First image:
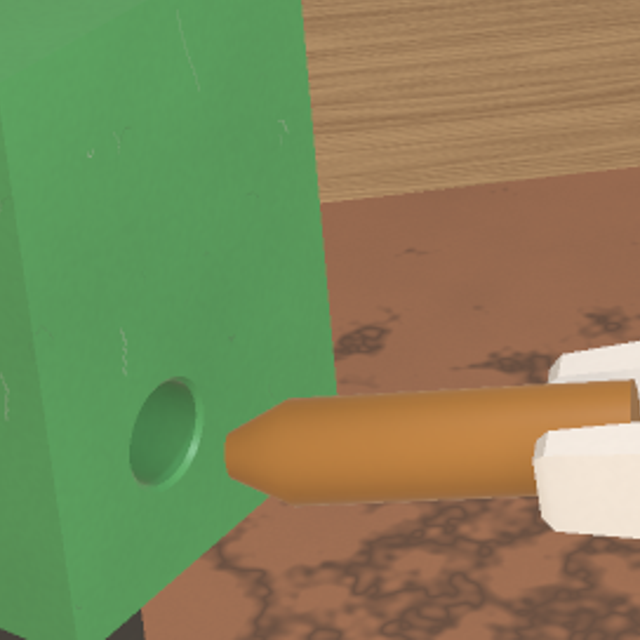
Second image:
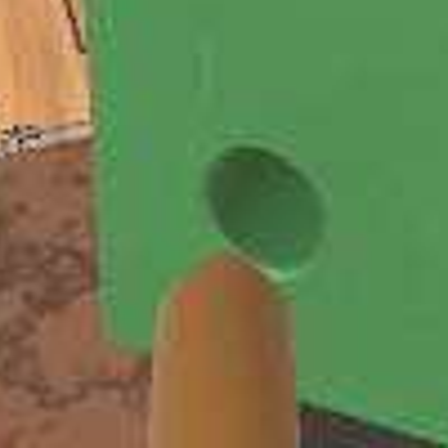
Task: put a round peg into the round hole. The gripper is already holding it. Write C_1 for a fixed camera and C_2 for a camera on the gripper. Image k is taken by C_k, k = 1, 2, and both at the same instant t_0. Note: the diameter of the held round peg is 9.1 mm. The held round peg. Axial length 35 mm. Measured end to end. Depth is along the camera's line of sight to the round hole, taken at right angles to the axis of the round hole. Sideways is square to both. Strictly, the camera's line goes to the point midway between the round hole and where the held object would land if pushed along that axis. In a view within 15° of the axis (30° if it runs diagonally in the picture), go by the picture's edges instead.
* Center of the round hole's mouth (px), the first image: (167, 434)
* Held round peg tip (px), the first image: (231, 455)
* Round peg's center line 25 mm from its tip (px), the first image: (520, 440)
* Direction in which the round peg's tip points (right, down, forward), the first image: [-0.96, 0.10, 0.25]
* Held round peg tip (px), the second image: (223, 276)
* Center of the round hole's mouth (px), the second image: (263, 213)
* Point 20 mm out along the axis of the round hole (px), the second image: (138, 419)
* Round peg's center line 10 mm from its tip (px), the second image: (223, 376)
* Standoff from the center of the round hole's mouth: 7.0 mm
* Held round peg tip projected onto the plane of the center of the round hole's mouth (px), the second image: (262, 212)
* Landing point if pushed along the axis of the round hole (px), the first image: (166, 434)
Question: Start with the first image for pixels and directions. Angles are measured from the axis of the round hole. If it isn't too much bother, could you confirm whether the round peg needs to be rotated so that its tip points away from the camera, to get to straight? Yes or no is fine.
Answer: Yes
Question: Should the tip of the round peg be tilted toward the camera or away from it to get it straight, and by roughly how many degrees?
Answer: Away from the camera, 16°
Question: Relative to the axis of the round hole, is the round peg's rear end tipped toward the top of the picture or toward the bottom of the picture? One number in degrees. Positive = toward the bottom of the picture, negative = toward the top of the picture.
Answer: -20
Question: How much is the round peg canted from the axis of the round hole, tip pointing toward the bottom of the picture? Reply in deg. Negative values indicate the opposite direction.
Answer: 20
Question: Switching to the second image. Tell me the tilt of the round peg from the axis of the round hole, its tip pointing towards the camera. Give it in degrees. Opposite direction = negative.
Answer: -18
